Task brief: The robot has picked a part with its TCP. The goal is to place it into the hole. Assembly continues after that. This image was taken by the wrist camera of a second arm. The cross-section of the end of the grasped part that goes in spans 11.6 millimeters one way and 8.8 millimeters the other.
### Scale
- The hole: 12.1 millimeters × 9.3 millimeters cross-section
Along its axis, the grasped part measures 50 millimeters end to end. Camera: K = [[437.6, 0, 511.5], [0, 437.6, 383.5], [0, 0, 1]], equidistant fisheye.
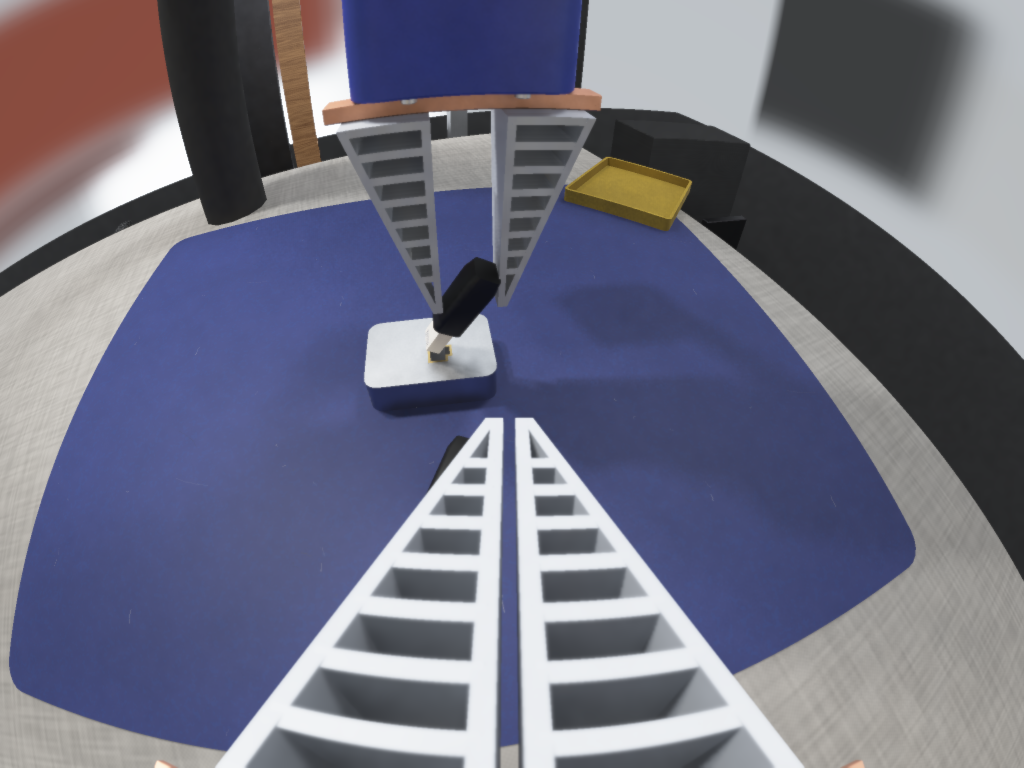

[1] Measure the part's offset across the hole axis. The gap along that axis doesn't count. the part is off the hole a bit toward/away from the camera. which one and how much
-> away, 1 mm

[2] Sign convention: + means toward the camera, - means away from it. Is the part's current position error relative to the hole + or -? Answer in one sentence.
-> The error is -.

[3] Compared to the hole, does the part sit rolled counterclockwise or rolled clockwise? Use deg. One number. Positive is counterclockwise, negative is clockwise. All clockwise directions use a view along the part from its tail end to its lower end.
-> 1

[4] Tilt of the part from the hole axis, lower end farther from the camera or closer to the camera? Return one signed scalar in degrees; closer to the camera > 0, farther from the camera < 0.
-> -14

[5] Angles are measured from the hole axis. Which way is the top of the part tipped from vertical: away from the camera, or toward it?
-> toward

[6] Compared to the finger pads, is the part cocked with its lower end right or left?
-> Left

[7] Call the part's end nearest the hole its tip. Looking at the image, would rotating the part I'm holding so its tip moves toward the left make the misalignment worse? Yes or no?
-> Yes

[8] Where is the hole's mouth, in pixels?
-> [437, 351]

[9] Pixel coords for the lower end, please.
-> [432, 342]

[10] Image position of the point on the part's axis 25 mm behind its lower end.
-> [456, 309]

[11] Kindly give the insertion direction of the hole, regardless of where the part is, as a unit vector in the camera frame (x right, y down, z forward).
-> [-0.03, 0.67, 0.74]

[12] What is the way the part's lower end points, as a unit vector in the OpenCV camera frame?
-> [-0.54, 0.48, 0.69]

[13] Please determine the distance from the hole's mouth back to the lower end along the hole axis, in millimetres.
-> 5

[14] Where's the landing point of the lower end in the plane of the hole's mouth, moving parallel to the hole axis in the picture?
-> [433, 350]

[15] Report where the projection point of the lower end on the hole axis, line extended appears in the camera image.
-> [436, 343]

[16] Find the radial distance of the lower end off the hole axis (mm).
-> 2
